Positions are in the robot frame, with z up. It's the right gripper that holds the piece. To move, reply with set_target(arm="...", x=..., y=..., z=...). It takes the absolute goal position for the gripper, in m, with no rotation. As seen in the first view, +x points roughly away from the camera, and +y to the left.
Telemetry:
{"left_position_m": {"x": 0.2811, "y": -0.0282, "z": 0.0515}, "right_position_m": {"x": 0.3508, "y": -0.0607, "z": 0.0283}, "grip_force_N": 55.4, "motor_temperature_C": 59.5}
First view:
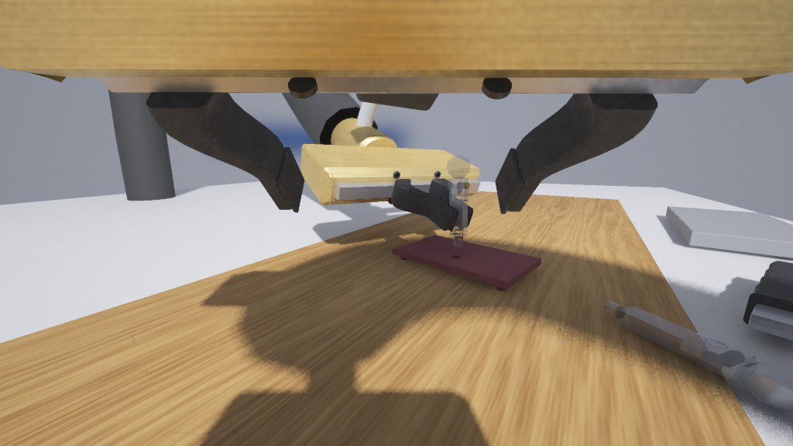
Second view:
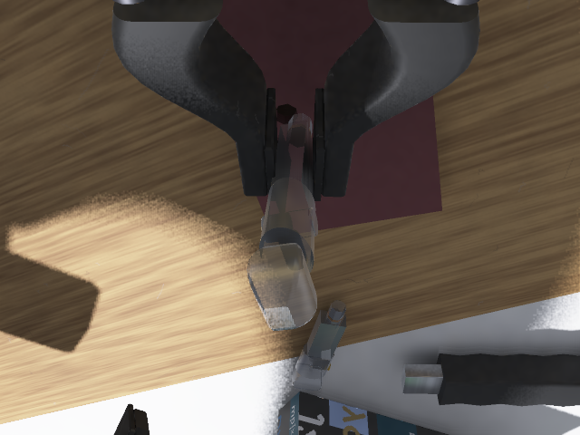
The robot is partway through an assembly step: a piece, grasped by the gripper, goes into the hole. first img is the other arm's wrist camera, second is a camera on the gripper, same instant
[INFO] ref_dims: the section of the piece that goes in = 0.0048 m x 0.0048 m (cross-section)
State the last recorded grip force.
55.4 N
